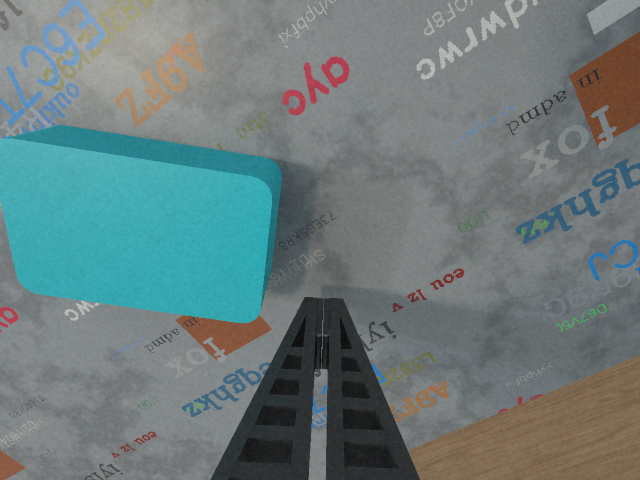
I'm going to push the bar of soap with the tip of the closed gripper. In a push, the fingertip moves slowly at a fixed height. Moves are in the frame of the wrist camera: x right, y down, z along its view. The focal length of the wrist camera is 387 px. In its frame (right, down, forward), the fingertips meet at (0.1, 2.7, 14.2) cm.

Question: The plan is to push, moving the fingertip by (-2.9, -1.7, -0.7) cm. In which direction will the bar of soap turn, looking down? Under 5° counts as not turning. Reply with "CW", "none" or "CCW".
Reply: none

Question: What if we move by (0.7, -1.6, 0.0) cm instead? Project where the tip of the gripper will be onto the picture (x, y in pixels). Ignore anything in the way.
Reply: (342, 271)

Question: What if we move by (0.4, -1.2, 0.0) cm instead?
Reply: (335, 280)

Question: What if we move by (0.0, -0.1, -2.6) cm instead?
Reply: (323, 326)

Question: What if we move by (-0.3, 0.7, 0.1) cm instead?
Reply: (315, 333)

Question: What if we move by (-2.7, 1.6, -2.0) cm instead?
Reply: (239, 376)
